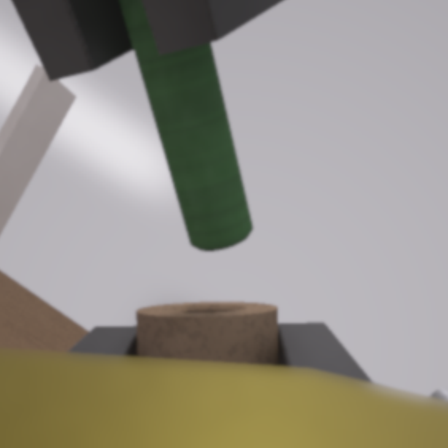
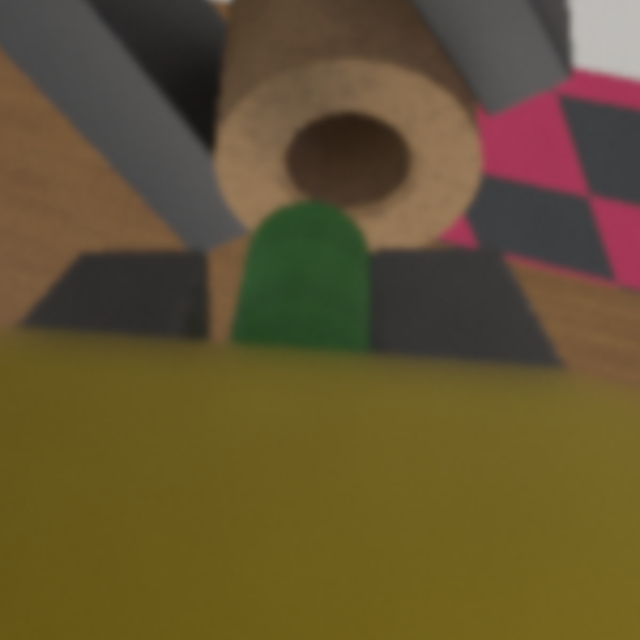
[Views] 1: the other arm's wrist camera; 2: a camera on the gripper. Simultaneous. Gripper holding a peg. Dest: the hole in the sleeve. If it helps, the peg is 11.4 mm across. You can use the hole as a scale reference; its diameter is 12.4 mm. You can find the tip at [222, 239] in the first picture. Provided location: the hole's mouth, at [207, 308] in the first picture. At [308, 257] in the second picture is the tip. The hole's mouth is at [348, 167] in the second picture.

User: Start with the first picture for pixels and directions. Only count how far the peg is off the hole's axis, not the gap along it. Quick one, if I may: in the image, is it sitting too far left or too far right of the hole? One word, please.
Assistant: right
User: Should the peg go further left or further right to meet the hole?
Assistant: left
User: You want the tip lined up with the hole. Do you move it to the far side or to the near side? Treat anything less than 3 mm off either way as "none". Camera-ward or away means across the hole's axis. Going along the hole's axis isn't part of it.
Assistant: none
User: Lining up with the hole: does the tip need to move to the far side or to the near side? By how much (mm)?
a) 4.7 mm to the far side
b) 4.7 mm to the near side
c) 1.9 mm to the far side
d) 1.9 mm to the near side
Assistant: c
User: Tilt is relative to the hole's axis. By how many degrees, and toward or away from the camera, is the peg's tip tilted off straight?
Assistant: 21 degrees, away from the camera.
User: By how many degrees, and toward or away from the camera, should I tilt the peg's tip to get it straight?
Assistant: 21 degrees, toward the camera.
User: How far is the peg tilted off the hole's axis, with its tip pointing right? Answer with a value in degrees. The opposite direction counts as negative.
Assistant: 13
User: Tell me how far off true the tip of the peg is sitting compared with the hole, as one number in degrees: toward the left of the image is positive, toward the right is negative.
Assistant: -13°
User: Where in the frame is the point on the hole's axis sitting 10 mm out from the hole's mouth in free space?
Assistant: [205, 252]
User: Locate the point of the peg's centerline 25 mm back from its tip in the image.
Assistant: [183, 89]
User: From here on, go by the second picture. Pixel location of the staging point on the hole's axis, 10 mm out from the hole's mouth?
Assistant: [347, 239]
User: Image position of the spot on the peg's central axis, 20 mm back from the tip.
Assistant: [299, 342]
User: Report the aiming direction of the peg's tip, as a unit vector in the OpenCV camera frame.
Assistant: [0.04, -0.40, 0.92]
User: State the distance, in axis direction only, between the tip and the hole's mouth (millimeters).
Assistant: 12.2 mm
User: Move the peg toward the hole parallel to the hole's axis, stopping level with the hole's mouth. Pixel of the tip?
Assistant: [311, 168]
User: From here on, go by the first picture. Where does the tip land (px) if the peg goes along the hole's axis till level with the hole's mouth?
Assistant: [224, 308]
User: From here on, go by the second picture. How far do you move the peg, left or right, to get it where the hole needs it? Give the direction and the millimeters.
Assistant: 3.6 mm right
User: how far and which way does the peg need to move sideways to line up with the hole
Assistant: 3.6 mm right
